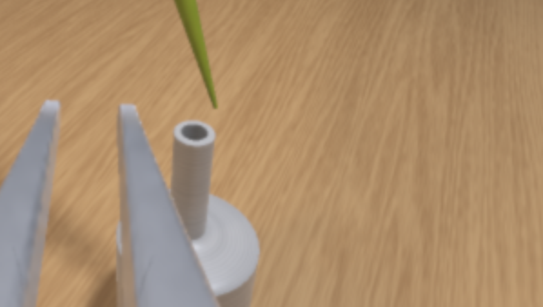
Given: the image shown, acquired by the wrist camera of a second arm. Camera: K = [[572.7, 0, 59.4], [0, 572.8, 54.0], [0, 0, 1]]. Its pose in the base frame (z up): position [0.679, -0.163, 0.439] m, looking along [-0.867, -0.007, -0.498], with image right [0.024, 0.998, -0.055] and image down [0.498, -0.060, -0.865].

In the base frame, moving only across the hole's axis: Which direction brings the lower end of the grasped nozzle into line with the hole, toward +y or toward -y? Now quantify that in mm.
9.1 mm -y
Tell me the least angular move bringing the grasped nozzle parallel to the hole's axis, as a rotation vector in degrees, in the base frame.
[-15, 21, 0]
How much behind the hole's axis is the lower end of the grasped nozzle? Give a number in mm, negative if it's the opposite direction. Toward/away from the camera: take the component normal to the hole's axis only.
9.1
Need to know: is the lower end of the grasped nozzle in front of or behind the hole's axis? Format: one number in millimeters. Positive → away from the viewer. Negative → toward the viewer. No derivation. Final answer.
9.1
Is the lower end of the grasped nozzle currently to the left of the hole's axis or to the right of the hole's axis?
right
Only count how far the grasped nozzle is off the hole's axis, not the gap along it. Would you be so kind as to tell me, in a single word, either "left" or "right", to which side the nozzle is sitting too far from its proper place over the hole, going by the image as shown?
right
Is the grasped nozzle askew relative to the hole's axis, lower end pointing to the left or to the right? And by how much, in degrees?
20° right
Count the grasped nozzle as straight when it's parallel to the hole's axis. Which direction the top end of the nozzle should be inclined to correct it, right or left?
It should be inclined to the right.
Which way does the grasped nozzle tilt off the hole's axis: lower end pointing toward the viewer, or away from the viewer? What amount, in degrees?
16° toward
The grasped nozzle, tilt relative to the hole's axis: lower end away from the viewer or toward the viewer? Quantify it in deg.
16° toward
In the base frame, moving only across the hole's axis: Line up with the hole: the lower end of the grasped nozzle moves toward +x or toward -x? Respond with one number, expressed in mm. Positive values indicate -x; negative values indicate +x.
-6.7
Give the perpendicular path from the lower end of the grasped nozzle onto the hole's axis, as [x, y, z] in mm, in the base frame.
[6.7, -9.1, 0.0]
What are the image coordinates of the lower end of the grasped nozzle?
(215,108)
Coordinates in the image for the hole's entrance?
(194,132)
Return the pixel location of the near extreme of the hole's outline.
(193,140)
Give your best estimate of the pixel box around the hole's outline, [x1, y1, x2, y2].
[180, 124, 208, 140]
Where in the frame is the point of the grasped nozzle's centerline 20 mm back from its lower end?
(201,56)
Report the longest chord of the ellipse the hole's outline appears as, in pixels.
27
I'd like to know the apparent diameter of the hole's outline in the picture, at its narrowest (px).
16
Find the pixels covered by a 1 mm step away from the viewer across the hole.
1.7
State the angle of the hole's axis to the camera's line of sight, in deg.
53
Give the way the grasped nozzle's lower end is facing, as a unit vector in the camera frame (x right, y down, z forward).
[0.30, 0.94, 0.14]
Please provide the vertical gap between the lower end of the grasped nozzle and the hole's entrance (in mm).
5.1
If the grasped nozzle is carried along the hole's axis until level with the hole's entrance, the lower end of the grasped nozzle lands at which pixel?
(214,119)
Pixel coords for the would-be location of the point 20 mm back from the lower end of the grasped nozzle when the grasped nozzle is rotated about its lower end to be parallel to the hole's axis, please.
(220,61)
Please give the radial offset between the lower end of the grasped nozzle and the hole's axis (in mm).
11.3
